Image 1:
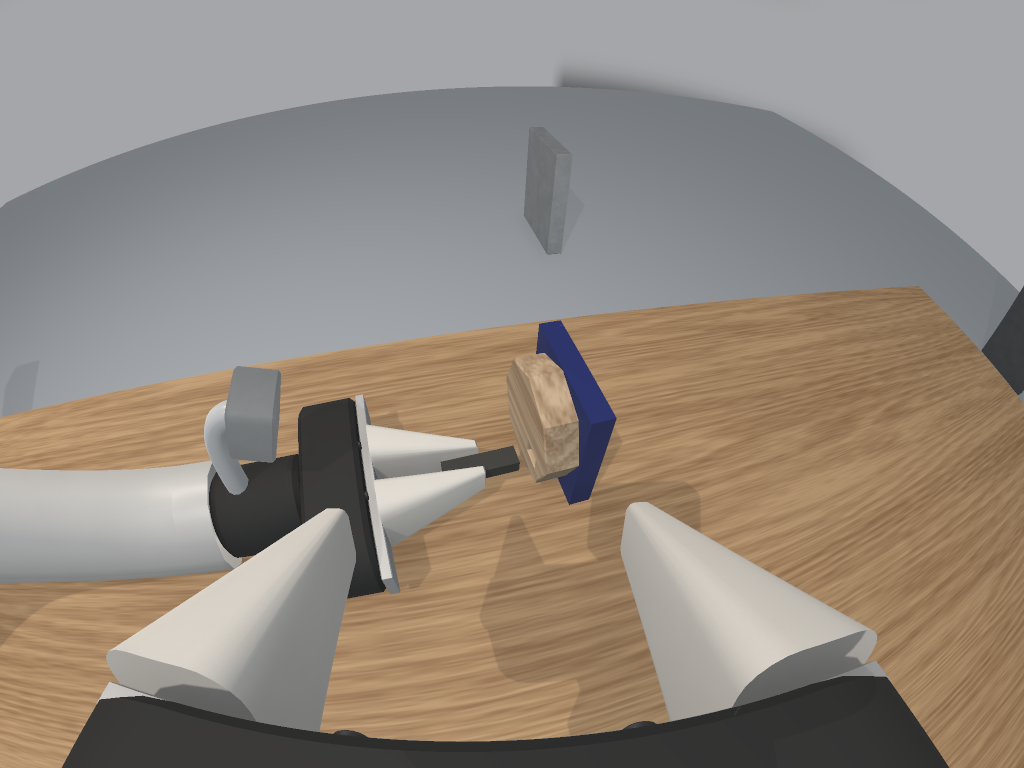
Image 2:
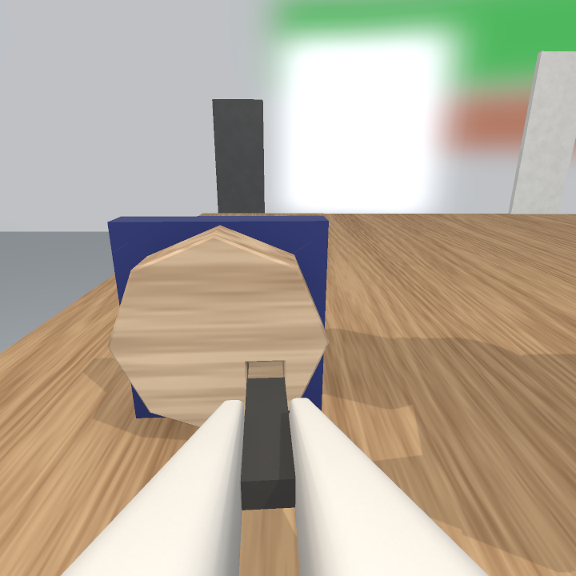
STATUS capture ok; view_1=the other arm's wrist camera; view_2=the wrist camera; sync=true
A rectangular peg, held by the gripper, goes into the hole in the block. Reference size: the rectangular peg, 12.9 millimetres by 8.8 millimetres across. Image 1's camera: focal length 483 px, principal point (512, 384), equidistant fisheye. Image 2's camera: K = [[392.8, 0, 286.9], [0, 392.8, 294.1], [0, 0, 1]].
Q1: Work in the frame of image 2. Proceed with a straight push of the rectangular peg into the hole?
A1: Yes. It's lined up and straight, so push it straight in.
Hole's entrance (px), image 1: (531, 454)
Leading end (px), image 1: (516, 457)
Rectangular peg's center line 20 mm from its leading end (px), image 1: (484, 465)
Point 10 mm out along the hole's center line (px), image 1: (515, 457)
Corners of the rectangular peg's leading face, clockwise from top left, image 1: (513, 445), (519, 462), (519, 470), (512, 453)
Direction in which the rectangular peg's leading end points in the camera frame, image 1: [0.95, -0.19, 0.23]
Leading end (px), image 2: (265, 389)
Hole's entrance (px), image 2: (265, 373)
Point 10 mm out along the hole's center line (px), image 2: (265, 388)
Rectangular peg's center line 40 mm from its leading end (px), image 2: (268, 477)
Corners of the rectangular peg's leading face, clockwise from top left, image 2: (246, 378), (284, 377), (284, 399), (247, 400)
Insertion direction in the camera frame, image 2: [-0.06, -0.33, 0.94]
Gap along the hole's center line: 10 mm
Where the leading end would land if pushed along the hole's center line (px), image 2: (265, 374)
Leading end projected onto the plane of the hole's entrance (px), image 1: (531, 454)
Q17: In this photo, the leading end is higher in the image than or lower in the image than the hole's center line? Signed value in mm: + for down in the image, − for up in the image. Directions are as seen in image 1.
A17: 0
